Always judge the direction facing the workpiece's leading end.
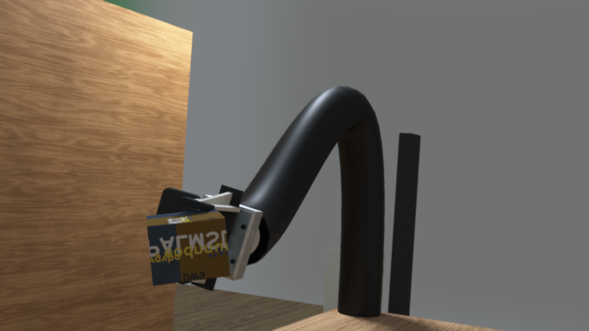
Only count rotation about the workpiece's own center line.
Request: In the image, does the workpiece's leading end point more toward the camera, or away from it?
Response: toward
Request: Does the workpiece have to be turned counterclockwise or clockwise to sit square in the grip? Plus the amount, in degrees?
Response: clockwise, 23°
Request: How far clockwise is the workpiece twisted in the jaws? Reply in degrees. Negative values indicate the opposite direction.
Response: -23
